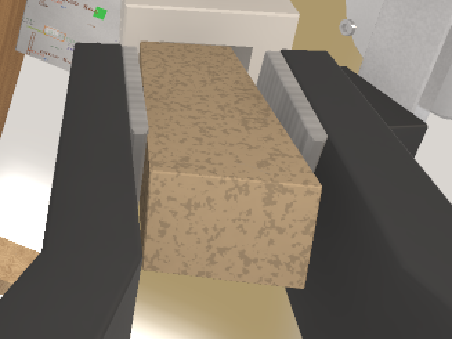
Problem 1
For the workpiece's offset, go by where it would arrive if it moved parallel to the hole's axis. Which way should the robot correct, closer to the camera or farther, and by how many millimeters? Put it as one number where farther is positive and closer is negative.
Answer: +2.4 mm
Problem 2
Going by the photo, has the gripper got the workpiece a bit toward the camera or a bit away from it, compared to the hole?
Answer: A bit toward the camera, 2.4 mm.
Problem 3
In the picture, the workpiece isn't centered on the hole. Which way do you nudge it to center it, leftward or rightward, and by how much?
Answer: Rightward, 3.2 mm
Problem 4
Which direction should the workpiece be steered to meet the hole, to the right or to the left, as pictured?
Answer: It should be steered to the right.
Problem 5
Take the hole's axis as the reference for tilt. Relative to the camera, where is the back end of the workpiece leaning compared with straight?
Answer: Toward the camera
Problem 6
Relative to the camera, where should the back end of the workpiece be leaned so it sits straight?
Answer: Away from the camera
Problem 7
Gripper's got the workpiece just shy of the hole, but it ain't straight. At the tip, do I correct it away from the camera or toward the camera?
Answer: Toward
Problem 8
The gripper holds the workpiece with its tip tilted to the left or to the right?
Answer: The tip is tilted to the left.
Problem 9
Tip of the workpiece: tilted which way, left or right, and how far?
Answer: 3° to the left
